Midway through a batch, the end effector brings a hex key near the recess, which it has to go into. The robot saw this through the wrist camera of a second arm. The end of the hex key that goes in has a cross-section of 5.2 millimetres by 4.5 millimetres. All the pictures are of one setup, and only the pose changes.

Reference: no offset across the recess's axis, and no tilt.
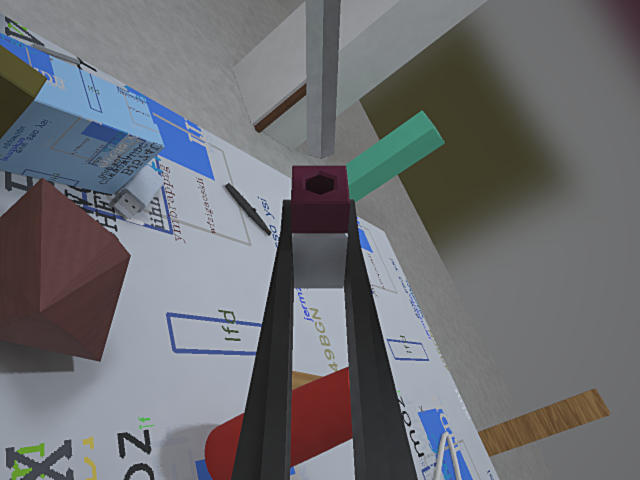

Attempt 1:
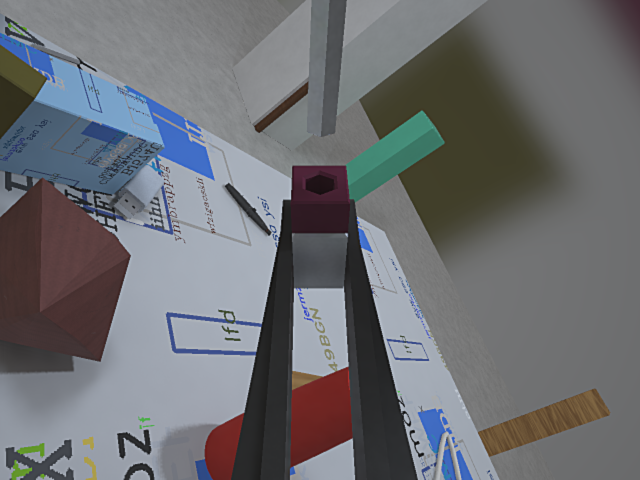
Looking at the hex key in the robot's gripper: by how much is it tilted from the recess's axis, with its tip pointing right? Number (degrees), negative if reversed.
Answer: -2
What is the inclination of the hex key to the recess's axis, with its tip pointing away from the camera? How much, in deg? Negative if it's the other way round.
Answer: 0
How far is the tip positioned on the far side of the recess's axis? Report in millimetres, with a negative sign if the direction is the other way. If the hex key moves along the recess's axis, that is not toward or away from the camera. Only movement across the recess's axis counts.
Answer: +0.1
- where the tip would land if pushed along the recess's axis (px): [320, 181]

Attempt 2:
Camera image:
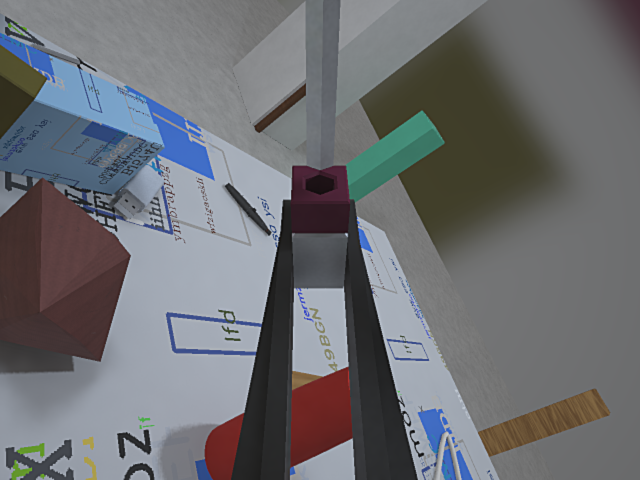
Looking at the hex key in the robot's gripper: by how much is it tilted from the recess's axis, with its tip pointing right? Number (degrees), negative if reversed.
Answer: 0
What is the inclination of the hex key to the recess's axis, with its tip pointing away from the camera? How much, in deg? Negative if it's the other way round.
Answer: 0
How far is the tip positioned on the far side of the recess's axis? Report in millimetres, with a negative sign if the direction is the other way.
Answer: 0.0
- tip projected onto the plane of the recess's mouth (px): [319, 182]

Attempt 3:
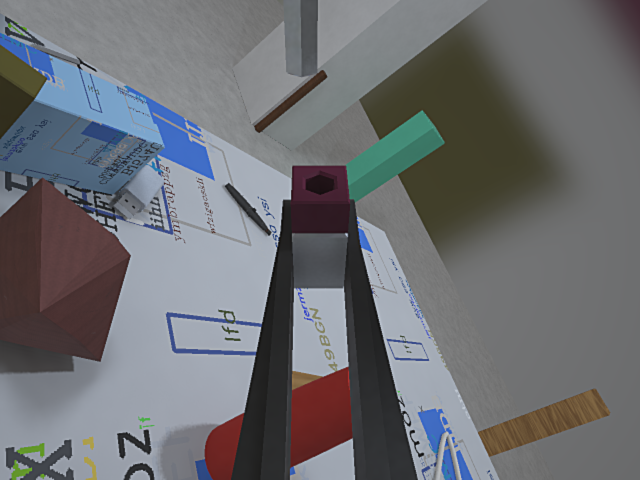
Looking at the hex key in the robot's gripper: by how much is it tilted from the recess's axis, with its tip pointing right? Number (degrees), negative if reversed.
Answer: 0
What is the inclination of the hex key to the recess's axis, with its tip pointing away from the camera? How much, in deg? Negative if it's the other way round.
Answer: 0
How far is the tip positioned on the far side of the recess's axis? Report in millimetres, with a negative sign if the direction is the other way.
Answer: +1.2
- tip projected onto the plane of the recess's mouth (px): [303, 178]

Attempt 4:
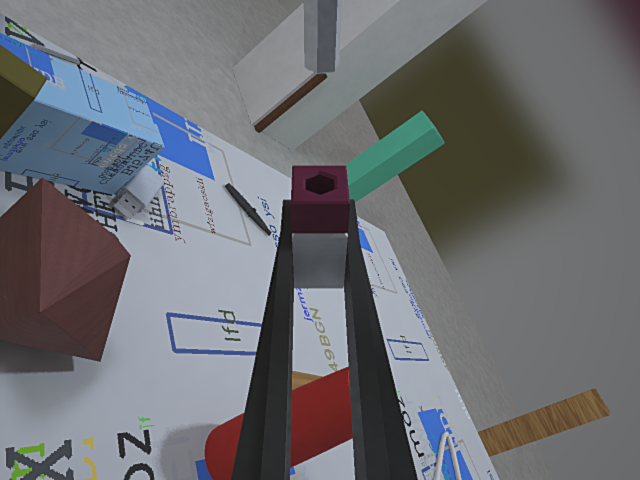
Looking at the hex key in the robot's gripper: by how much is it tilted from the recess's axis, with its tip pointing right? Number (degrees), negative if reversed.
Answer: 0
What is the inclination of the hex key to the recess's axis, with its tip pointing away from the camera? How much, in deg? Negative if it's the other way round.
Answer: 0
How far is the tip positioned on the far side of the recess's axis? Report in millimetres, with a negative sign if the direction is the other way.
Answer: +0.2
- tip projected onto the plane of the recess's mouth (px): [320, 181]
